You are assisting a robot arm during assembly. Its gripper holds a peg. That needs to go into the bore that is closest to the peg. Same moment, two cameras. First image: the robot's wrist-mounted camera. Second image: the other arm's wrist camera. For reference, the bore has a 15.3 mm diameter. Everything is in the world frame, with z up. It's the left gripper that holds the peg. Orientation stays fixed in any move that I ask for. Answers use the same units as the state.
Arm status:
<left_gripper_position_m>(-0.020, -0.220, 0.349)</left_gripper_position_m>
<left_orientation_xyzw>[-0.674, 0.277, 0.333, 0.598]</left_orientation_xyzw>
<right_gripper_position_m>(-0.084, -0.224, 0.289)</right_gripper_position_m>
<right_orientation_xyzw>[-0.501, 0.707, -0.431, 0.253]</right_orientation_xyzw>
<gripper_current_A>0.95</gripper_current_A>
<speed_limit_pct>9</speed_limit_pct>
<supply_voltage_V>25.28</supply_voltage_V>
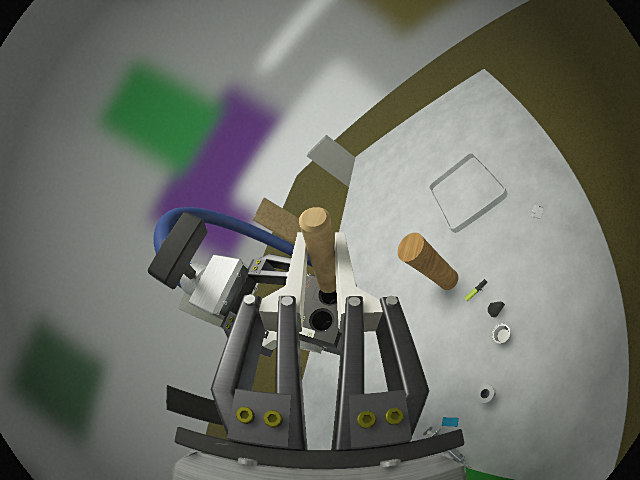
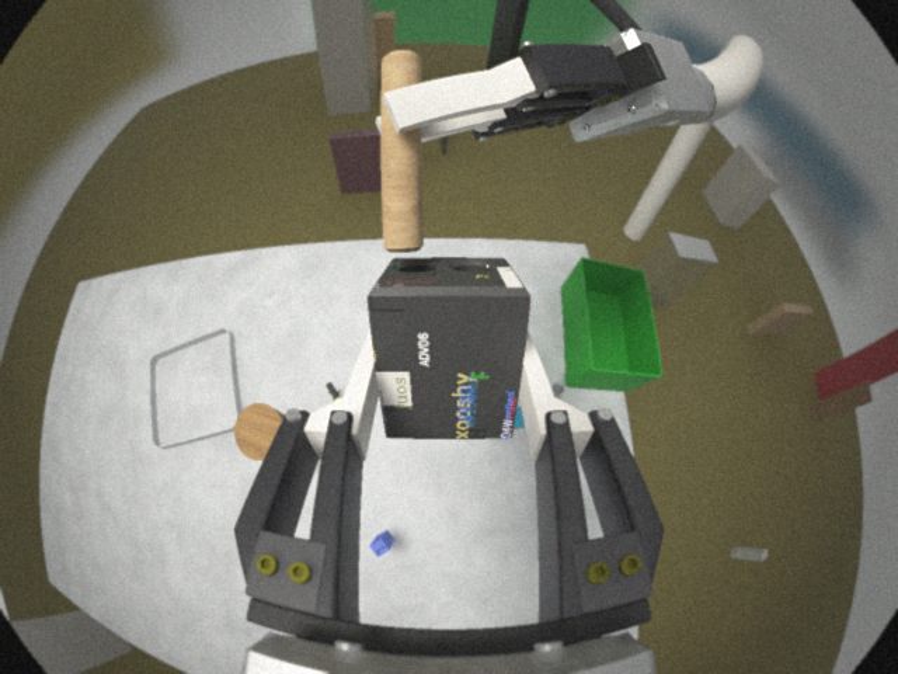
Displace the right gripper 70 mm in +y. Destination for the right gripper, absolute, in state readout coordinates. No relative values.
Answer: (-0.084, -0.154, 0.289)
